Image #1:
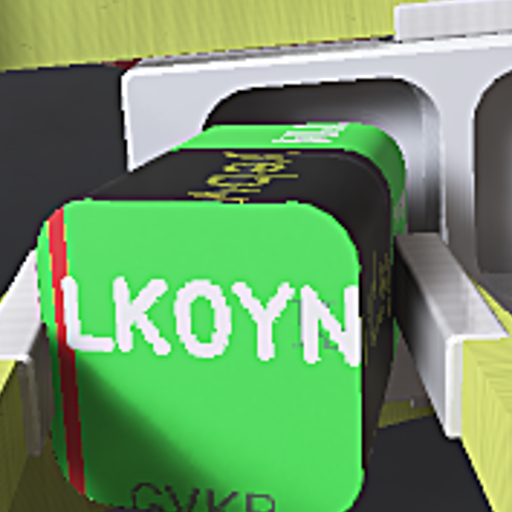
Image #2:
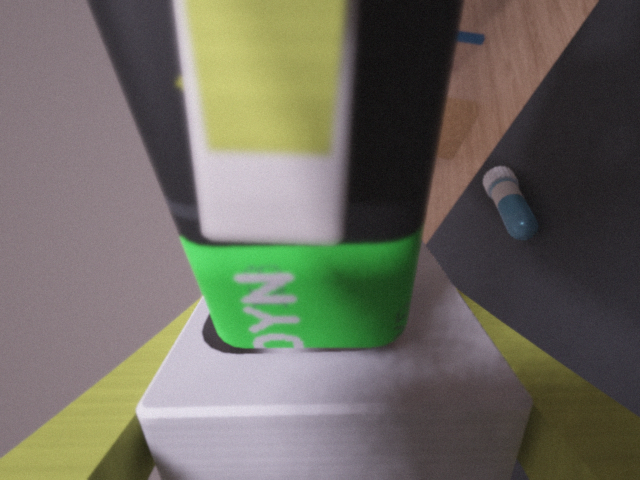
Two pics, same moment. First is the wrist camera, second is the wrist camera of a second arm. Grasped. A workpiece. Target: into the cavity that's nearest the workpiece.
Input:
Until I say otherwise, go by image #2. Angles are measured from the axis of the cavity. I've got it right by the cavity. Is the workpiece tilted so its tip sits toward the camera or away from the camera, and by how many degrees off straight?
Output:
Tip away from the camera, 15°
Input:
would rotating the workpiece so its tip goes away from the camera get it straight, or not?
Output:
no
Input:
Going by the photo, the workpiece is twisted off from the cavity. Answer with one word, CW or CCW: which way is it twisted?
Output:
CW
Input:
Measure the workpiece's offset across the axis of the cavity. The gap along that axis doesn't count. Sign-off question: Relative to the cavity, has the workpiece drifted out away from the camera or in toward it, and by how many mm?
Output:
In toward the camera, 6 mm
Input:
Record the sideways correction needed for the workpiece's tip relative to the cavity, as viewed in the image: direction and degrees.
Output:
Left, 2°
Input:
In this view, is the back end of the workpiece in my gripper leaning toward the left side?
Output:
Yes
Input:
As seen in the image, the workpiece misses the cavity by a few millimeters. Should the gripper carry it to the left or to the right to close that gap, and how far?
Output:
To the left, 2 mm
